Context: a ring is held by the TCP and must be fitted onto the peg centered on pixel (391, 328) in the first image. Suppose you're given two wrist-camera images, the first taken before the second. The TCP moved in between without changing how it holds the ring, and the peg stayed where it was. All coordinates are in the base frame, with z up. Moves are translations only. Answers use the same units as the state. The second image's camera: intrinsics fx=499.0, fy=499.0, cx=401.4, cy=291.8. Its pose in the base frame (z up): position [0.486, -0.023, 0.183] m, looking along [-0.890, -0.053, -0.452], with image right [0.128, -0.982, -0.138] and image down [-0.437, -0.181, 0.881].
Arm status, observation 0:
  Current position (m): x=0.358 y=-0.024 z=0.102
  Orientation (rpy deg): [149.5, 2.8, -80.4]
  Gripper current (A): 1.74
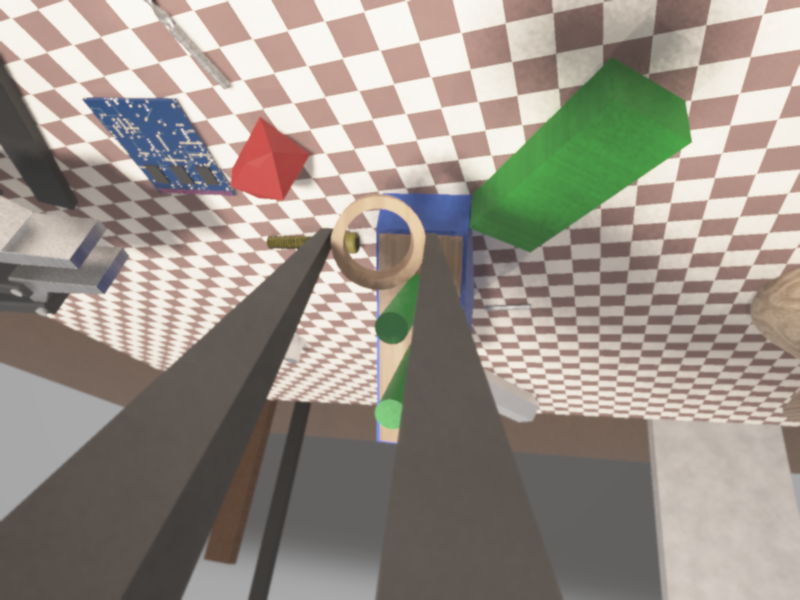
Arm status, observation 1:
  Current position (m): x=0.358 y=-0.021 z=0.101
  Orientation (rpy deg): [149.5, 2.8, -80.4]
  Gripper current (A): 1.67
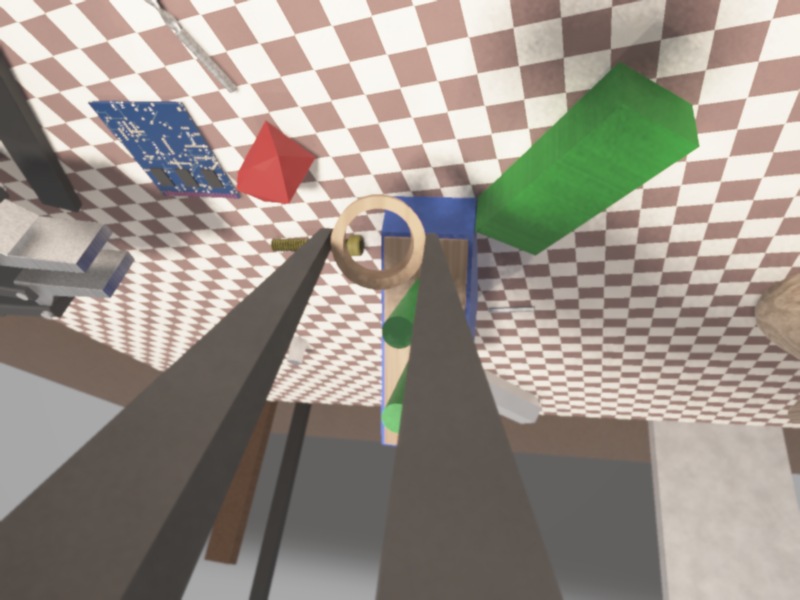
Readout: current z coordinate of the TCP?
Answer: 0.101 m

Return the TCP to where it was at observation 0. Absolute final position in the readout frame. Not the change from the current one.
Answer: x=0.358 y=-0.024 z=0.102
